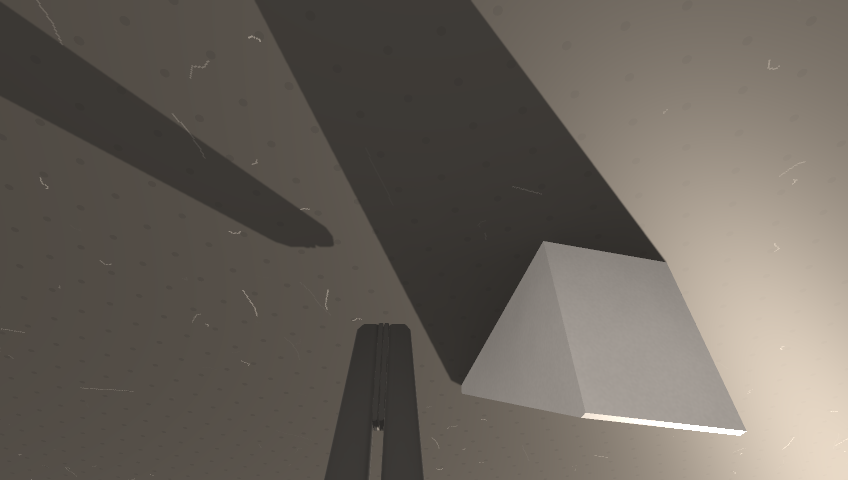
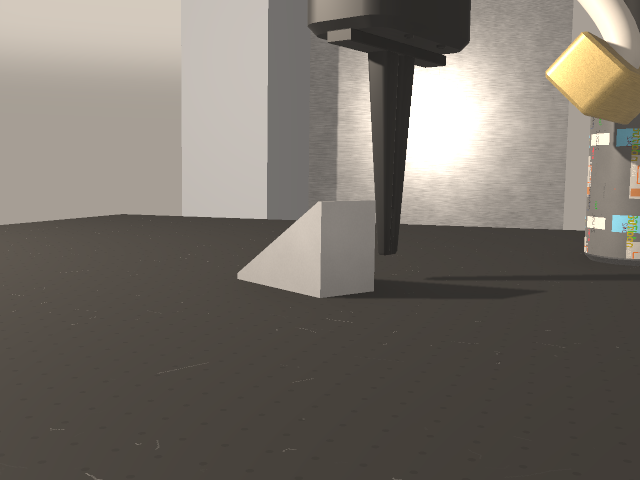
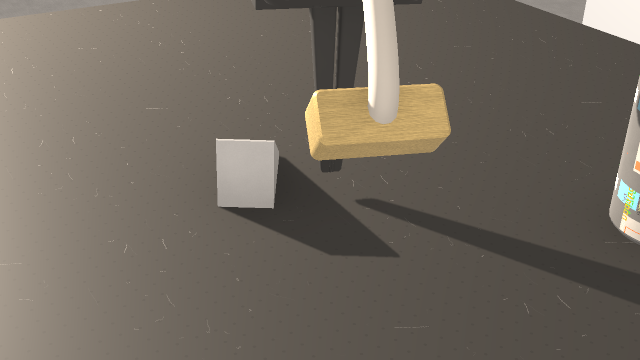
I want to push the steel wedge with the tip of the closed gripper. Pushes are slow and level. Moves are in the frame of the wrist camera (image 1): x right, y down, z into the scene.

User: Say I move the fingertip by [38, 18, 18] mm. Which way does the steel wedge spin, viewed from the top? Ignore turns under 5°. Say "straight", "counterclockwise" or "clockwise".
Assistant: counterclockwise

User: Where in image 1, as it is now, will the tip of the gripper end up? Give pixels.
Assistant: [522, 381]

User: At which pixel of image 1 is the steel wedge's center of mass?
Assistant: [575, 358]

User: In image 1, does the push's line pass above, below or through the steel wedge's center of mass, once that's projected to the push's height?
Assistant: Below it

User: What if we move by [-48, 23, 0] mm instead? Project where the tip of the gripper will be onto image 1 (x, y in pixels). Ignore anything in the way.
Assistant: [192, 419]

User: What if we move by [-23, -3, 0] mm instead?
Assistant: [291, 316]

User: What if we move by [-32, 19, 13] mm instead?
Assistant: [271, 388]
